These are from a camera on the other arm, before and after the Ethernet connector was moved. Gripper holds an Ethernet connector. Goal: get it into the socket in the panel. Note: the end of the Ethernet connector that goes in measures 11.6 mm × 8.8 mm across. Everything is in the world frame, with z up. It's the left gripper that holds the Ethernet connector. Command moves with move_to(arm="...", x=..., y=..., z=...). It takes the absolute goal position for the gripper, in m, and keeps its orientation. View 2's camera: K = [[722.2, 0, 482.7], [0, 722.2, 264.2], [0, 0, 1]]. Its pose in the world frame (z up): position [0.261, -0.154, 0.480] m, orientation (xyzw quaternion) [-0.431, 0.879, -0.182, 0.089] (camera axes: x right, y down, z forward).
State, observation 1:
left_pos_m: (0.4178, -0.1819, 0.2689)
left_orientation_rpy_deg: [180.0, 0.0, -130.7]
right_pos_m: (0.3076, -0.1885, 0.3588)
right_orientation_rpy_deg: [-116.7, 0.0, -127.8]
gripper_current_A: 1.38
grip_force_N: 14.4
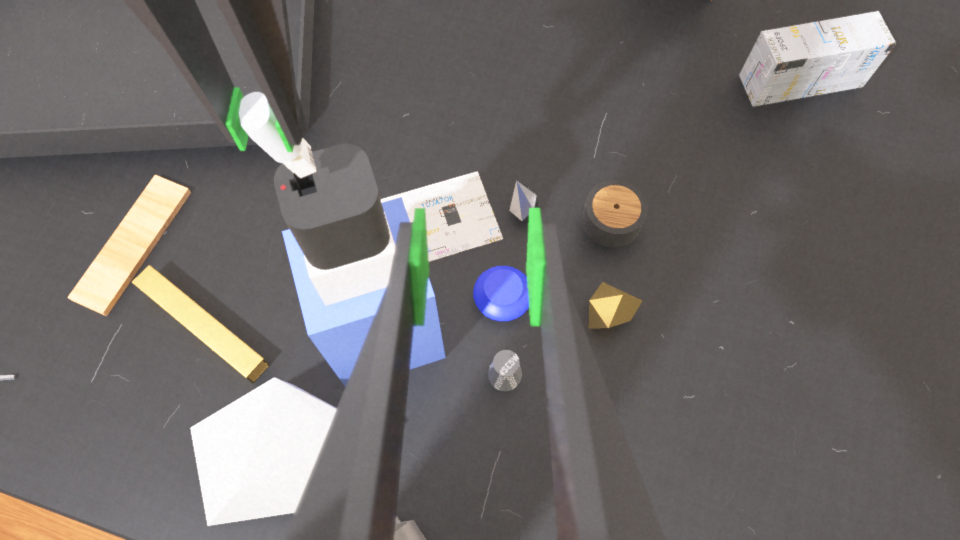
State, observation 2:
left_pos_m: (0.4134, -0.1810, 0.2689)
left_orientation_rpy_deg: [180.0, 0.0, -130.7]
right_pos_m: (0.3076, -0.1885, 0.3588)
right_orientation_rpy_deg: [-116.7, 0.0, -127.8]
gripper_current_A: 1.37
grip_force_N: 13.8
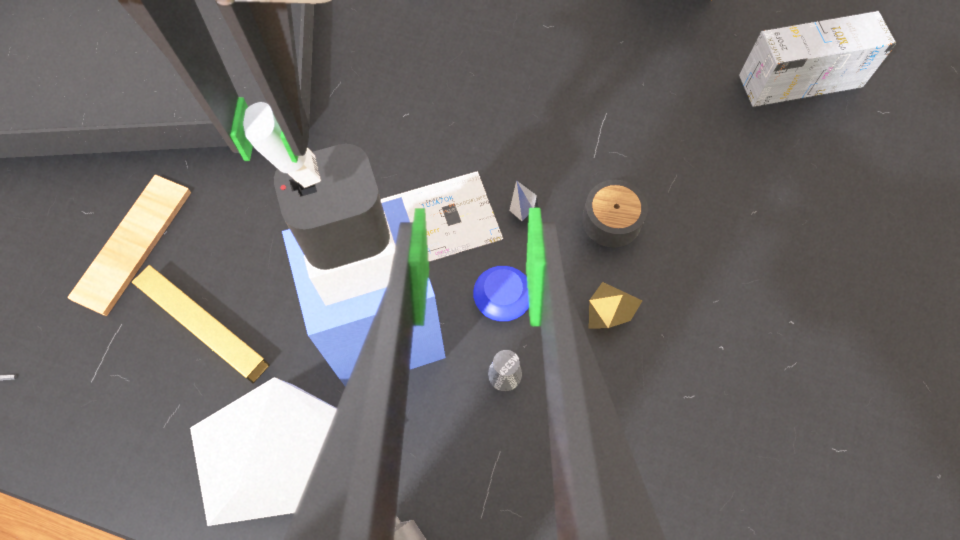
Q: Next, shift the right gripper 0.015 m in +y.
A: move_to(arm="right", x=0.3076, y=-0.1735, z=0.3588)

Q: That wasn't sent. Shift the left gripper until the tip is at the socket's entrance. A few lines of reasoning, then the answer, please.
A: Now at (0.4134, -0.1810, 0.2689)
Move by (0.0060, 0.0021, -0.0136)
x: 0.4134 + 0.0060 = 0.4194
y: -0.1810 + 0.0021 = -0.1789
z: 0.2689 - 0.0136 = 0.2553
Answer: move_to(arm="left", x=0.4194, y=-0.1789, z=0.2553)

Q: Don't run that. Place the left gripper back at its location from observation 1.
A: move_to(arm="left", x=0.4178, y=-0.1819, z=0.2689)
